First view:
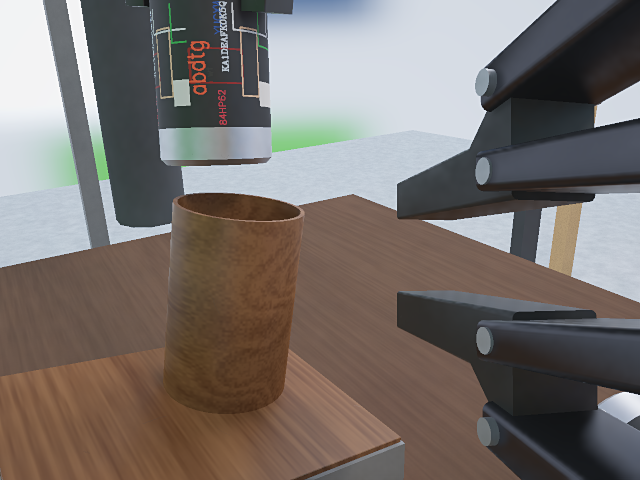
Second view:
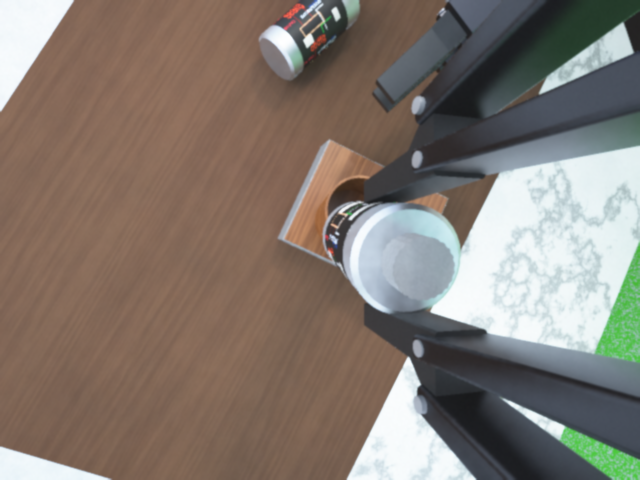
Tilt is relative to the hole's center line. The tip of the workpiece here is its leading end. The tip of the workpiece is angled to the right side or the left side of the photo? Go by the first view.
It is angled to the right side.
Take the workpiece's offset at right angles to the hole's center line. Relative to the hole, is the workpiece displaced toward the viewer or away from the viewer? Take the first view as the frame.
Away from the viewer
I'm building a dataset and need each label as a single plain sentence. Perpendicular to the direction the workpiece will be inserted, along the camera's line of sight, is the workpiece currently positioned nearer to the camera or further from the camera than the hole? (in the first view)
It is positioned further from the camera.
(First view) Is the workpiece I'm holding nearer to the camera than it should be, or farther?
It's farther than it should be.
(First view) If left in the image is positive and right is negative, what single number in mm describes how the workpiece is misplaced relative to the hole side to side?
+8.8 mm
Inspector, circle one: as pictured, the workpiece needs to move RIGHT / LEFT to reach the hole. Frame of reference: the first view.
Right
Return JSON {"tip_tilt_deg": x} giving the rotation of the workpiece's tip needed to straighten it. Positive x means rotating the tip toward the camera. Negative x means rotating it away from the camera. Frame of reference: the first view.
{"tip_tilt_deg": -6}
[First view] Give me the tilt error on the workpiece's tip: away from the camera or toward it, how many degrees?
Toward the camera, 6°
